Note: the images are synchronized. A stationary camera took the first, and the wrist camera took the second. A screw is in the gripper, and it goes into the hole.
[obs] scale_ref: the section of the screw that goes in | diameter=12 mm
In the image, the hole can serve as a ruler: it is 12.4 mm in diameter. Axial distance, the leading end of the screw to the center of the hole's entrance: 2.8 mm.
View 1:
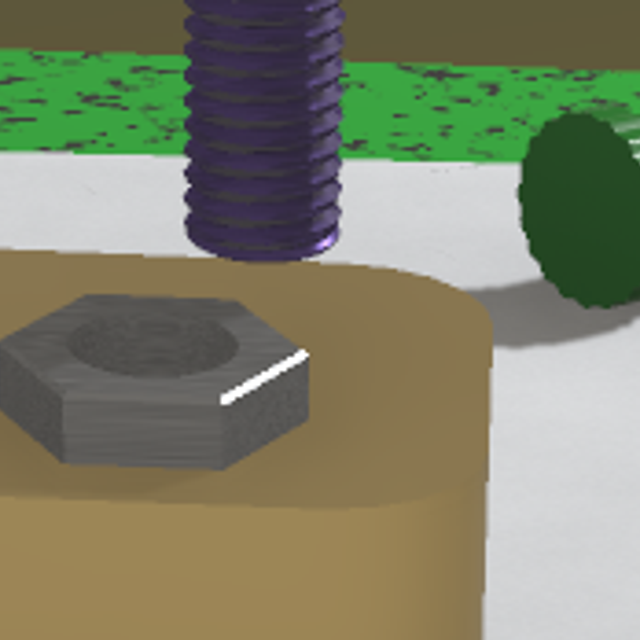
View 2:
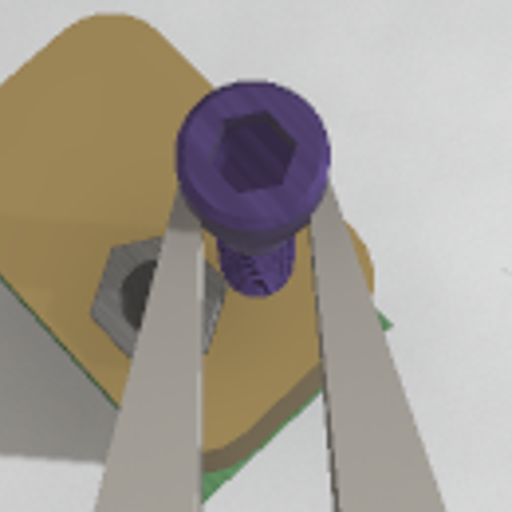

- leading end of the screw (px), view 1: (262, 236)
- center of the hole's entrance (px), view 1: (153, 344)
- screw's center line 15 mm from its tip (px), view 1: (264, 44)
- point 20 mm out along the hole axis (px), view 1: (152, 80)
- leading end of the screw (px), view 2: (256, 262)
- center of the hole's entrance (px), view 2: (157, 297)
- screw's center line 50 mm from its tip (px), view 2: (253, 185)
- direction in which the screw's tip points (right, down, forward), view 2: [0.05, 0.28, 0.96]
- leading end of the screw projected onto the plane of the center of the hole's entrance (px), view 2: (257, 265)
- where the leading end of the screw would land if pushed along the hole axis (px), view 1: (262, 272)

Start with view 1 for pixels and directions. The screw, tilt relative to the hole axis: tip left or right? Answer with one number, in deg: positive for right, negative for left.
0

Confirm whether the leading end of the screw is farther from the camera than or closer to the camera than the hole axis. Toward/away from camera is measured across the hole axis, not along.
farther

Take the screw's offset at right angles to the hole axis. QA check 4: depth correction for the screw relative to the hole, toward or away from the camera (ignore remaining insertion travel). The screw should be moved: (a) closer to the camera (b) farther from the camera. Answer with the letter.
a

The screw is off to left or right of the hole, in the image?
Right

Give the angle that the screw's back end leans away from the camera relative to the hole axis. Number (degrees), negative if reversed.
0

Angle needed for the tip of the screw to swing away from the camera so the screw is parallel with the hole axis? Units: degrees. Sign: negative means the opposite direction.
0
